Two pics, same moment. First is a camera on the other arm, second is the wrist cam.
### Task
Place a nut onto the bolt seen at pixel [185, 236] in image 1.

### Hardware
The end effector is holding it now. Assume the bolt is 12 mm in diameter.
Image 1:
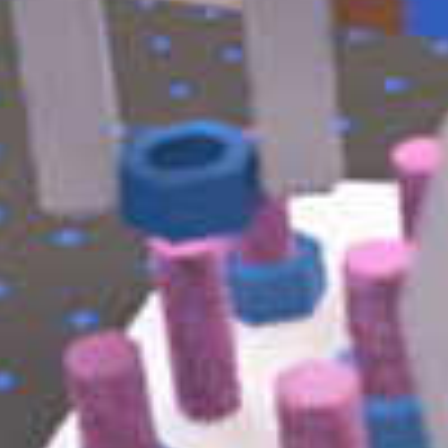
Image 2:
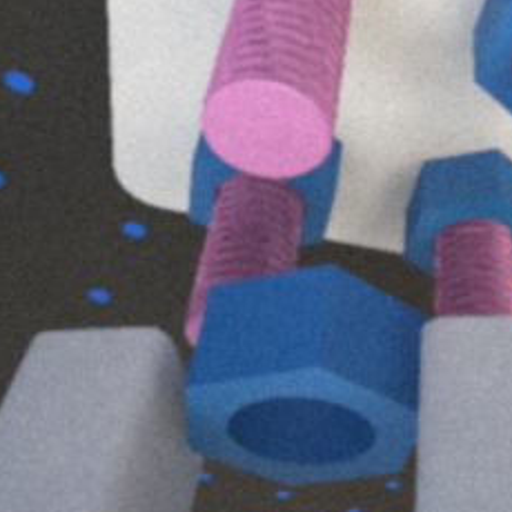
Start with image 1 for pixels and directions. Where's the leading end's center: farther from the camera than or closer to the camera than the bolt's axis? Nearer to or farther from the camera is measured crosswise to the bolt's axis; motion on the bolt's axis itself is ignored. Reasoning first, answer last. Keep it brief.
Image 1: leading end at (195, 211), bolt at (185, 236)
Image 2: leading end at (315, 333), bolt at (266, 134)
Let g be the gap along the axis, d the offset away from image 1's camera, and s the offset to the right in image 1
s ≈ 2.1 mm
In image 1 it looks 3.5 mm out along the axis: 0.87 g + 0.49 d = 3.5
In image 2 it looks 16.9 mm out along the axis: 0.69 g - 0.65 d - 0.32 s = 16.9
Solving: g = 12.0 mm, d = -14.2 mm
Answer: closer

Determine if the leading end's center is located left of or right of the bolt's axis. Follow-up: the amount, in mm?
right, 2.1 mm

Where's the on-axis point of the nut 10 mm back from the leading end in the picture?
(186, 152)

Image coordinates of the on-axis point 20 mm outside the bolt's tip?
(169, 125)

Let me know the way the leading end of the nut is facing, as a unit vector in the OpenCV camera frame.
[0.17, 0.93, 0.33]

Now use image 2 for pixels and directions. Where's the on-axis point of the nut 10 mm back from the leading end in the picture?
(302, 431)

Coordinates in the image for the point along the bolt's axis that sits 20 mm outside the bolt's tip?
(226, 318)

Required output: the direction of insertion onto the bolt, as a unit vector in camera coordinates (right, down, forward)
[0.00, -0.78, 0.63]

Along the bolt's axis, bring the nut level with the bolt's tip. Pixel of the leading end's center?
(328, 236)

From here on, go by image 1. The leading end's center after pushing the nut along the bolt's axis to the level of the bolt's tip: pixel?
(204, 279)
